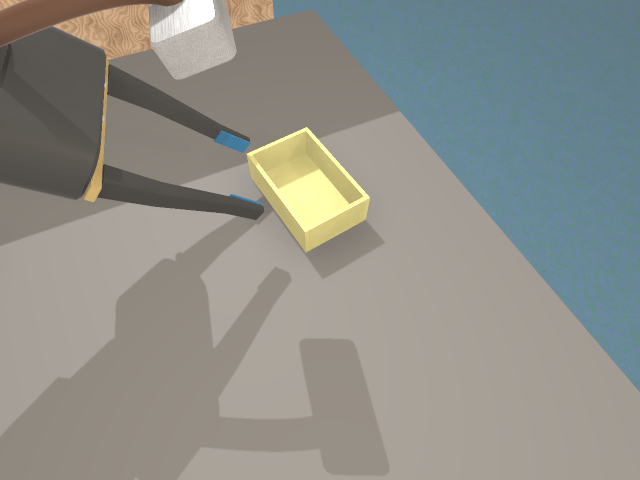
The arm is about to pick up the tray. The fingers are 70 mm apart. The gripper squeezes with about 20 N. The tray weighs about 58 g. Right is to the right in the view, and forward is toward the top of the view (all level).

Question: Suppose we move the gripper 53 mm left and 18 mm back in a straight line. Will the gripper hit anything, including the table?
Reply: No.
